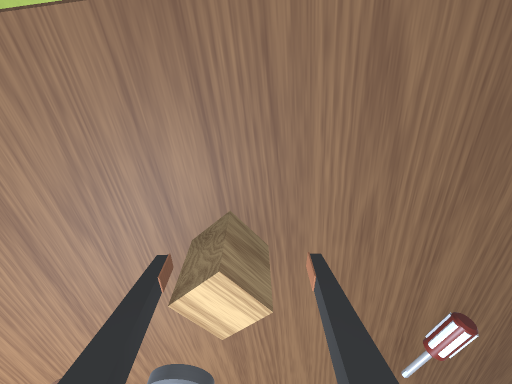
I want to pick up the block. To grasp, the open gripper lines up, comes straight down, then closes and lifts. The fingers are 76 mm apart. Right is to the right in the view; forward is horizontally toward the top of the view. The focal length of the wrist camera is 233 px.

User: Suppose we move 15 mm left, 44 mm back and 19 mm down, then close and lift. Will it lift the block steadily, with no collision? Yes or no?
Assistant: Yes

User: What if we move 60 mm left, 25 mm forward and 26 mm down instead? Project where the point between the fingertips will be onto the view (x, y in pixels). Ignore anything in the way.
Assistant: [143, 198]
